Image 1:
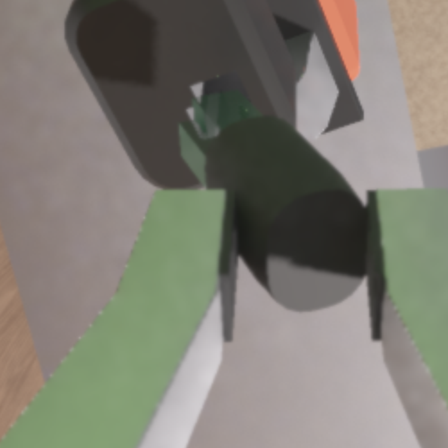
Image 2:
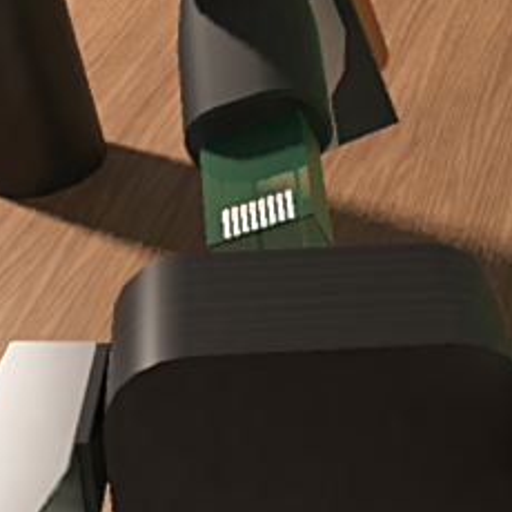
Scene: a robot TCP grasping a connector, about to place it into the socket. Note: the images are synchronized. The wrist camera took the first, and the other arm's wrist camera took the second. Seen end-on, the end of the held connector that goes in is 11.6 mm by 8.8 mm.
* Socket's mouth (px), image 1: [229, 112]
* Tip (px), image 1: [217, 131]
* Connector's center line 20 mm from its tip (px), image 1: [266, 190]
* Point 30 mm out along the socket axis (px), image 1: [218, 227]
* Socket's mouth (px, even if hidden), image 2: [238, 317]
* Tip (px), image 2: [271, 249]
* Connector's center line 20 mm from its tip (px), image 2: [255, 108]
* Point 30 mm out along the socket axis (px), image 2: [229, 178]
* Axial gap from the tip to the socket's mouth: 12 mm
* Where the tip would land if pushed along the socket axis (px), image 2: [278, 311]
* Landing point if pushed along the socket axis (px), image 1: [222, 90]
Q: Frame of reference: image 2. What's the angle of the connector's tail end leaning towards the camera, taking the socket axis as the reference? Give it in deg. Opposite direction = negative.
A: 23
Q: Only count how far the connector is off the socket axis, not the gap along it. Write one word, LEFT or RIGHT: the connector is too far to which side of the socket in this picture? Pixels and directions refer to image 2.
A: RIGHT
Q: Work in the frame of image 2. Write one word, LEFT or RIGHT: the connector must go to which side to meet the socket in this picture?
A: LEFT
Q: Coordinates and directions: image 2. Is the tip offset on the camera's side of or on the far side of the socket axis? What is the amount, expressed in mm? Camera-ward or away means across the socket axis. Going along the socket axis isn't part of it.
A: 0 mm
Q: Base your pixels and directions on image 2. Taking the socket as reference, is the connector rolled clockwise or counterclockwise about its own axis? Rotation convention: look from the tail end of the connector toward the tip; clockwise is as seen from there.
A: Clockwise
